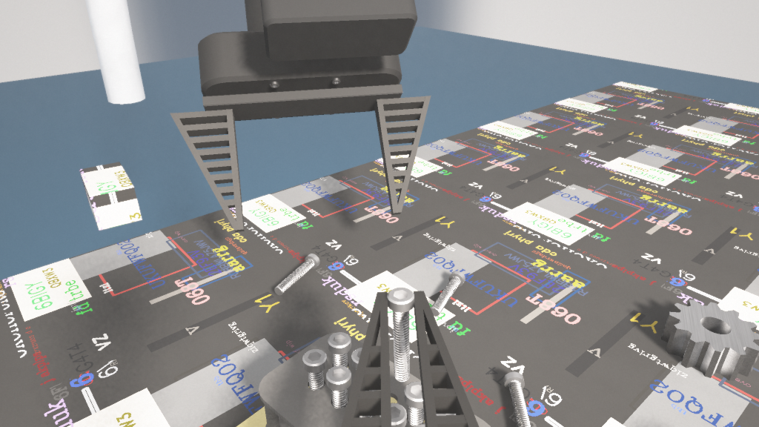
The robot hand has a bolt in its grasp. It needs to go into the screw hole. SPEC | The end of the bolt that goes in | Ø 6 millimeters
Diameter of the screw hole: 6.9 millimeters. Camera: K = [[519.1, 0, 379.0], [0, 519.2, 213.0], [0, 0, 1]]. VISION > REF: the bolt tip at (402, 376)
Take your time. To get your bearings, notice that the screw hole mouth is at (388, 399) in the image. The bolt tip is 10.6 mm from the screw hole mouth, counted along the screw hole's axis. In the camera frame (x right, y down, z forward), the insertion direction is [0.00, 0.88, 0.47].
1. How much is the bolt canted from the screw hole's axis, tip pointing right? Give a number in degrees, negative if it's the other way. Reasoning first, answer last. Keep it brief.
Tip at (402, 376)
30 mm back along its center line: (401, 314)
If it were straight, that would be at (404, 313)
The difference has a component of 3.0 px left
At about 2.87 px/mm, that's 3.0 / 2.87 = 1.0 mm
Its top leans asin(1.0 / 30) = 2° that way, so its tip points right
Final answer: 2
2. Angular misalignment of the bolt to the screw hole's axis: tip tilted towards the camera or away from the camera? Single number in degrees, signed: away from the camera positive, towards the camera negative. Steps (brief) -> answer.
If it were straight, the bolt would be seen about 45° from end-on
It's seen about 44° from end-on
Its top leans 45 - 44 = 1° towards the camera, so its tip points away from the camera
Final answer: 1
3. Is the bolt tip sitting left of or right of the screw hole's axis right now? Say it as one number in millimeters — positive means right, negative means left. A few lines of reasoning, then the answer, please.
Tip at (402, 376), screw hole at (388, 399)
Gap along the axis ≈ 10.6 mm
Pushed straight in, it lands at (401, 396)
Its miss has a component of 12.5 px right
Scale that way ≈ 2.6 px/mm
Offset = 12.5 / 2.6 = 4.8 mm
Final answer: 4.8
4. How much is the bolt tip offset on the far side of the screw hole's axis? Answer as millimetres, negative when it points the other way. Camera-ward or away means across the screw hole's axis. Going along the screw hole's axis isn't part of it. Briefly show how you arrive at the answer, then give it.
Tip at (402, 376), screw hole at (388, 399)
Gap along the axis ≈ 10.6 mm
Pushed straight in, it lands at (401, 396)
Its miss has a component of 3.2 px away from the camera
Scale that way ≈ 2.03 px/mm
Offset = 3.2 / 2.03 = 1.6 mm
Final answer: 1.6
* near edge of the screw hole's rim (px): (388, 406)
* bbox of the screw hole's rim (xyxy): [379, 392, 397, 406]
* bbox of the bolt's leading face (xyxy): [394, 370, 409, 382]
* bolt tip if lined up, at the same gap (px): (389, 379)
